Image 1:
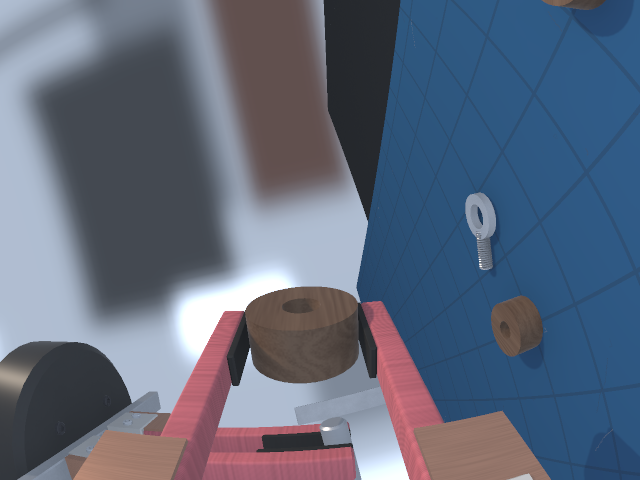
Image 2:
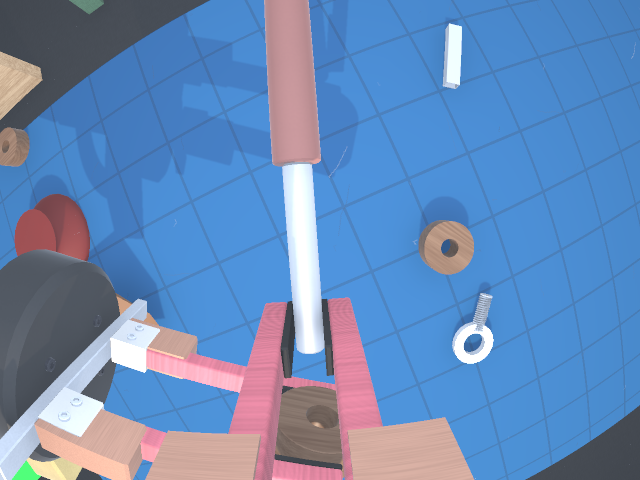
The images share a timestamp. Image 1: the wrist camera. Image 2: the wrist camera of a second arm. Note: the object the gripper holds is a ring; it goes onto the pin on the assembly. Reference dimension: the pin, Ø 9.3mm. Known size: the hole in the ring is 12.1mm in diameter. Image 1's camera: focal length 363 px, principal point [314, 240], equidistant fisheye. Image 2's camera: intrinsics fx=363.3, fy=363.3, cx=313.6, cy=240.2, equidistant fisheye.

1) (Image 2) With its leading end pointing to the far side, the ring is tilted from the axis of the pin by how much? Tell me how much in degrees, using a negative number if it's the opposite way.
-11
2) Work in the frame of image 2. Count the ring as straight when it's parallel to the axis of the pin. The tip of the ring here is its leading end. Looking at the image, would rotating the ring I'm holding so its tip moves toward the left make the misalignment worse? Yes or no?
No
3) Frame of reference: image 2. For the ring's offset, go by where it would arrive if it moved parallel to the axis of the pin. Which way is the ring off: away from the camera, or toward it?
toward
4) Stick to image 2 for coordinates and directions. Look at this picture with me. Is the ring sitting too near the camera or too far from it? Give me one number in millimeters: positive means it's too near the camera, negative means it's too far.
+3 mm
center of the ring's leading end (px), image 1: [305, 353]
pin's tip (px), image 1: [332, 422]
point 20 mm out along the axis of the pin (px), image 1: [318, 368]
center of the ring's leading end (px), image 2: [322, 416]
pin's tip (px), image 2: [310, 349]
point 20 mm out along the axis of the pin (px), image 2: [315, 400]
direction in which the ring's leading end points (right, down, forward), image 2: [0.22, -0.94, -0.26]
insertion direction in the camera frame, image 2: [-0.07, -0.99, -0.10]
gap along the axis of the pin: 25 mm
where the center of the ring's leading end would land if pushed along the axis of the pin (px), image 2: [318, 352]
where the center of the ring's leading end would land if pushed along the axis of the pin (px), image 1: [323, 421]
